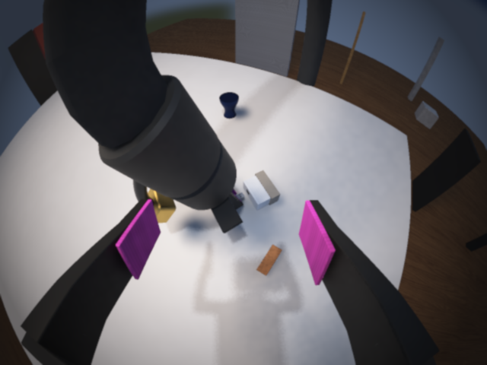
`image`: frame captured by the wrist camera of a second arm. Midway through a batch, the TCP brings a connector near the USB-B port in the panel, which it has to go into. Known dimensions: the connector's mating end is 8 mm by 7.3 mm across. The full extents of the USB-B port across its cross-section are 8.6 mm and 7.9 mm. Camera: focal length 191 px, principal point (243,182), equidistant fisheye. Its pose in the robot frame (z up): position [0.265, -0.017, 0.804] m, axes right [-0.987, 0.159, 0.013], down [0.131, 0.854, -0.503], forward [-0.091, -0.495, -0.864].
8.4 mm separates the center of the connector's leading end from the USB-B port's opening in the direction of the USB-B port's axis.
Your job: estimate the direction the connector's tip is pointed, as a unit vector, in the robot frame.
[-0.94, -0.33, 0.00]
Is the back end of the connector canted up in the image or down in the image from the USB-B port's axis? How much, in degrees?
Hard to tell from this view: probably between 23 degrees up and 18 degrees down. A closer look or another angle would help.
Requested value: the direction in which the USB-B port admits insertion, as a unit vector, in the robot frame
[-0.94, -0.33, 0.00]
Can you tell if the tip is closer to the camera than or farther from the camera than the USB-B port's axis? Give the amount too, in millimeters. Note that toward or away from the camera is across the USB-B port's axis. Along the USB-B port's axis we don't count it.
Unclear from this view: probably between 6.0 mm closer and 19.0 mm farther. I'd look again from closer, or from another side.
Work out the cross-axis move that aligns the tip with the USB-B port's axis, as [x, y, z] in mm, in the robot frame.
[0.3, -1.0, -0.2]
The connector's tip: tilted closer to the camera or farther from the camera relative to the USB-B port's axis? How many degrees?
Unclear from this view: somewhere between 31 degrees closer and 15 degrees farther. A closer look or another angle would help.
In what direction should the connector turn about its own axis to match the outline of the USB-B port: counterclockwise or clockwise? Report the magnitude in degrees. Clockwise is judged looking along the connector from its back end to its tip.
Hard to tell from this view: probably between 35 degrees clockwise and 53 degrees counterclockwise. A closer look or another angle would help.
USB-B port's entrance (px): (247,192)
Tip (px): (243,195)
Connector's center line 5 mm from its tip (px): (240,196)
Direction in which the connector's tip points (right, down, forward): [0.88, -0.41, 0.25]
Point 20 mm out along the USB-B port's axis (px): (236,198)
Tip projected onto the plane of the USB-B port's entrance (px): (248,192)
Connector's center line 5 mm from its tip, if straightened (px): (240,196)
